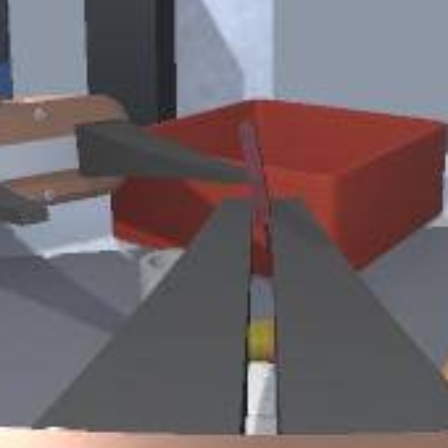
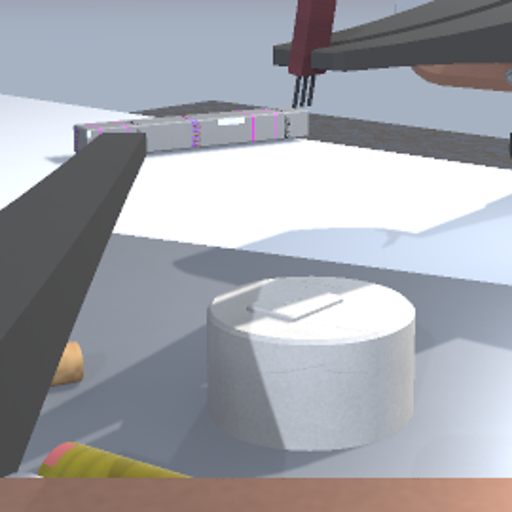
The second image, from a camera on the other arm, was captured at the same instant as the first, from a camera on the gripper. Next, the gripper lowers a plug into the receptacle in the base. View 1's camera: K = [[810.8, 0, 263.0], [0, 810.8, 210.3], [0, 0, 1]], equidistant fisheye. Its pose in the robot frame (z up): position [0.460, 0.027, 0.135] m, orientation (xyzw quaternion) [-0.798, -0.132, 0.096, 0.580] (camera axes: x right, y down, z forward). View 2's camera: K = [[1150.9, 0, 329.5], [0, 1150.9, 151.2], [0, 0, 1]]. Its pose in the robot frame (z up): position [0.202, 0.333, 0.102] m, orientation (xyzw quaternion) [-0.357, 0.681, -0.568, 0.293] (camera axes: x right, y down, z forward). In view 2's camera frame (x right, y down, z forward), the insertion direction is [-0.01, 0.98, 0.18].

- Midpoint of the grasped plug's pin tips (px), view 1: [269, 247]
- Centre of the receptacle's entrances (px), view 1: [268, 393]
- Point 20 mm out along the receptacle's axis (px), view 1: [268, 325]
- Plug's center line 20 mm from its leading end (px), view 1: [255, 168]
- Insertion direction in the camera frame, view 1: [0.00, 0.95, 0.31]
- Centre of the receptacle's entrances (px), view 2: [295, 300]
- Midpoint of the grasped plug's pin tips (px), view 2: [301, 106]
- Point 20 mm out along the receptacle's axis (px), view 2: [295, 210]
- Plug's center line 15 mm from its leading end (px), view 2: [312, 37]
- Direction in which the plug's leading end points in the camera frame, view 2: [-0.15, 0.95, 0.27]
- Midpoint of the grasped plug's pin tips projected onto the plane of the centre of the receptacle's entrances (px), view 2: [301, 297]
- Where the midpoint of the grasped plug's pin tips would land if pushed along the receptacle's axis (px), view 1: [269, 398]

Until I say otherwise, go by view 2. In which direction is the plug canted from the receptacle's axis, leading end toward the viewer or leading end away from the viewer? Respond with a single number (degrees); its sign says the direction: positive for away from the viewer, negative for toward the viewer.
6

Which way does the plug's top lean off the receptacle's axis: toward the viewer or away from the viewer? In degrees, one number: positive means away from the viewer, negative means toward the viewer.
-6

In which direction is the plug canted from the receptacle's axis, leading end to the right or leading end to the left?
Left

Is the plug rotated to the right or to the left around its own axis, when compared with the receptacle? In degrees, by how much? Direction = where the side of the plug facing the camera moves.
Can't tell exactly from this view: somewhere between 17 degrees left and 15 degrees right. A closer look or another angle would help.

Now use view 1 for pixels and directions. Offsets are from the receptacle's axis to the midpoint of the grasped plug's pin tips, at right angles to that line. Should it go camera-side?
No.
